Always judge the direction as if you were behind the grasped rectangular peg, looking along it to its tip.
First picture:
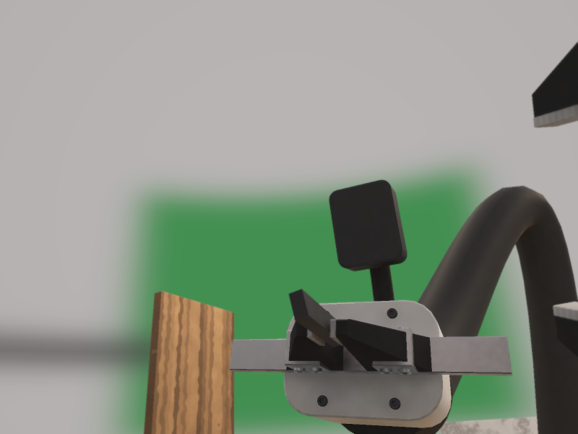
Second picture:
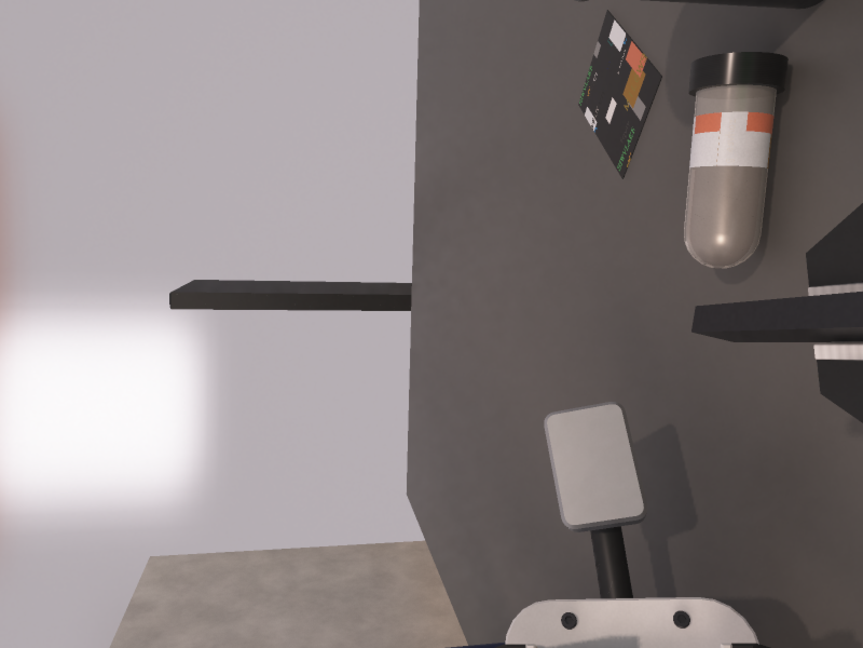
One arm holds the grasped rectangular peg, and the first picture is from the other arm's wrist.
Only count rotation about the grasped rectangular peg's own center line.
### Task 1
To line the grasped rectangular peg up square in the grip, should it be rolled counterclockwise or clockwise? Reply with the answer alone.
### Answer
counterclockwise
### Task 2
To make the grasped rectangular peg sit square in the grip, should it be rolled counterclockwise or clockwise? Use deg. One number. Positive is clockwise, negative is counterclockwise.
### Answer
-18
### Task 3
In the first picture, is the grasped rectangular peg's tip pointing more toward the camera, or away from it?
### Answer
toward
